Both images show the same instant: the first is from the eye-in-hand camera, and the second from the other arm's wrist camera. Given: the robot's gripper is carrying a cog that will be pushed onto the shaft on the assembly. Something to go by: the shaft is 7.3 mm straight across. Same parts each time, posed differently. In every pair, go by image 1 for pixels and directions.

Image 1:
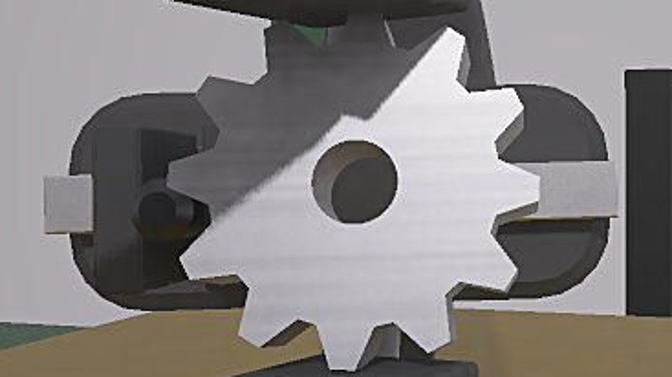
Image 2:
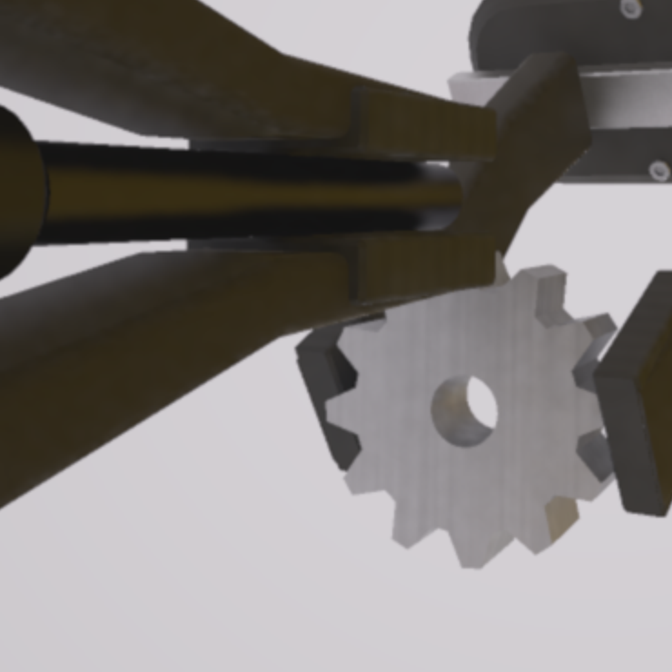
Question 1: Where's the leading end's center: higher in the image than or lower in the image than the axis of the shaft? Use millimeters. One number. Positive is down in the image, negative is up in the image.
-1.7
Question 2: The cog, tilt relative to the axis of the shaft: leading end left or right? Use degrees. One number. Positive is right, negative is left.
0
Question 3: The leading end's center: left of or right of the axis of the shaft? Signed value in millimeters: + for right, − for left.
+25.4
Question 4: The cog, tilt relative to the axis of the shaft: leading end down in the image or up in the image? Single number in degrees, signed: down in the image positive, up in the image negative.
+8
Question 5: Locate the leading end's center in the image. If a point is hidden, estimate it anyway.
(370, 195)
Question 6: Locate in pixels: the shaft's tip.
(157, 210)
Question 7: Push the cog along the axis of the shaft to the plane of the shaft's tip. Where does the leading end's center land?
(378, 194)

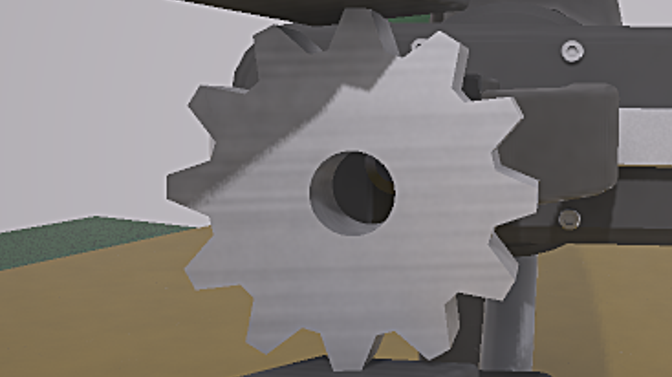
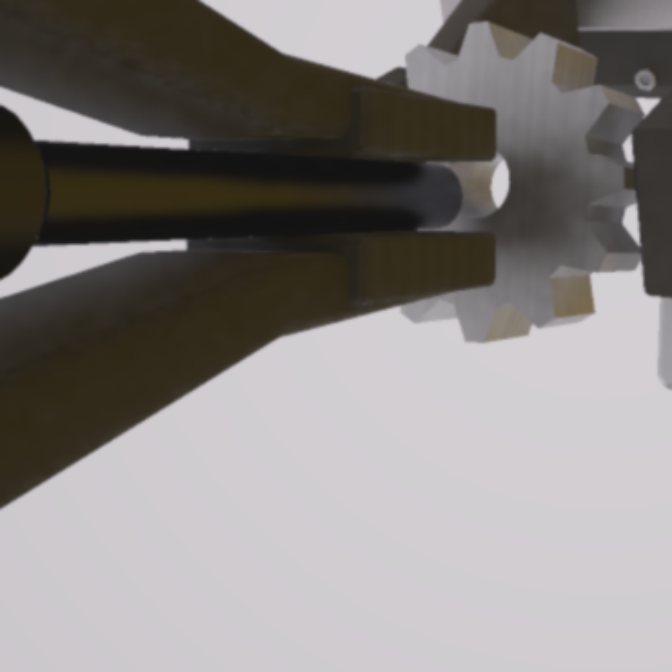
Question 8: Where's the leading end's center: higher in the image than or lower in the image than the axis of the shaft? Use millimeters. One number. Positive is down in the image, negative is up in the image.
+2.2
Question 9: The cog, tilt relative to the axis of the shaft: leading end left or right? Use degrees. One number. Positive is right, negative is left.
-2
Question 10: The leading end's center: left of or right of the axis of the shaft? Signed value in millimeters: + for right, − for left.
-1.8
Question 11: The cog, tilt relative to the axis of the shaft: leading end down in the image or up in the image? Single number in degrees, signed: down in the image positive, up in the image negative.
0
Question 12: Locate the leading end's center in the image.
(371, 185)
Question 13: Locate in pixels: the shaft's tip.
(394, 163)
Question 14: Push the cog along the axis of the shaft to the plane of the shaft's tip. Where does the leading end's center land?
(378, 183)
